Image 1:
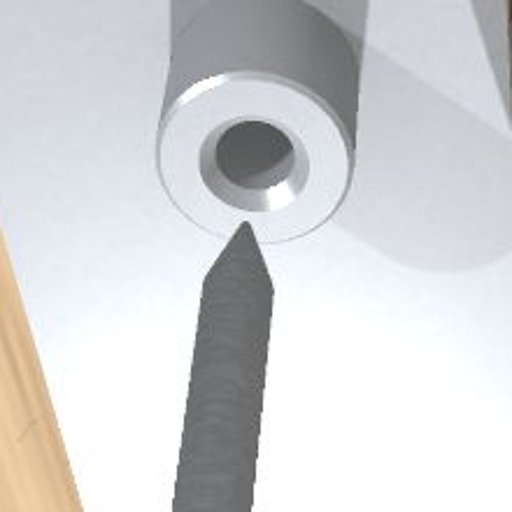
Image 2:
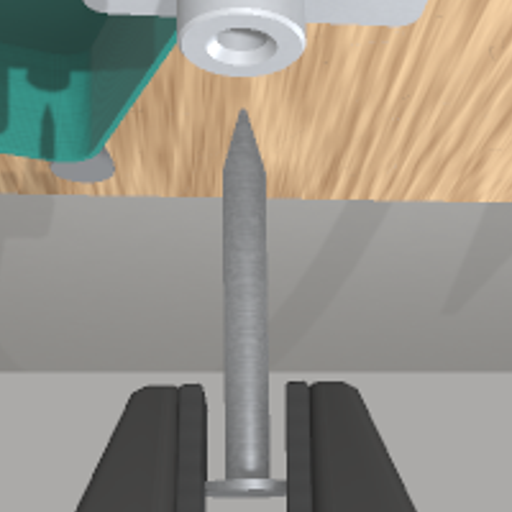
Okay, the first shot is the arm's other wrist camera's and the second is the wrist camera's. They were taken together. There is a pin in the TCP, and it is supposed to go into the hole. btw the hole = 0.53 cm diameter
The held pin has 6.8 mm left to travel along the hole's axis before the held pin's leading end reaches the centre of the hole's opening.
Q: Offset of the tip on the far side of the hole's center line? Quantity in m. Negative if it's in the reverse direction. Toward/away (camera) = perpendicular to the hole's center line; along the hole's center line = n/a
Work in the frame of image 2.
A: 0.000
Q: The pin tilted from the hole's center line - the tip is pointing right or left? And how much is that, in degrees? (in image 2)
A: 0 degrees
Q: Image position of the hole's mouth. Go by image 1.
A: (254, 164)
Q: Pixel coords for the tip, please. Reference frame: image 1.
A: (245, 225)
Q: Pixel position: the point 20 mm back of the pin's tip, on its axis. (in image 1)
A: (221, 434)
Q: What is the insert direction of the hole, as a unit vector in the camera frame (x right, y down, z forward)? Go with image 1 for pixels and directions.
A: [0.05, -0.76, 0.64]
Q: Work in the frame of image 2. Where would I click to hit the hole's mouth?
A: (241, 47)
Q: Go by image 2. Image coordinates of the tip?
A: (243, 110)
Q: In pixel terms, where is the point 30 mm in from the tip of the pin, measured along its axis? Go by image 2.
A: (246, 397)
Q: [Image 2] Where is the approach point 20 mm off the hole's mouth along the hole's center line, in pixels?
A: (245, 233)
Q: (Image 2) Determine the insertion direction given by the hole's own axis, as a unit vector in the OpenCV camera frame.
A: [-0.02, -0.99, 0.12]
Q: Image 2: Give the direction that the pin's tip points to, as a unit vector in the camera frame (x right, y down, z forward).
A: [-0.02, -0.99, 0.12]
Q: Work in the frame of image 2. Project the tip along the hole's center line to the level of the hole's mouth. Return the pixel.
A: (242, 47)
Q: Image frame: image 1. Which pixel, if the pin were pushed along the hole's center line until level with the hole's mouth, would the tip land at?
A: (253, 164)
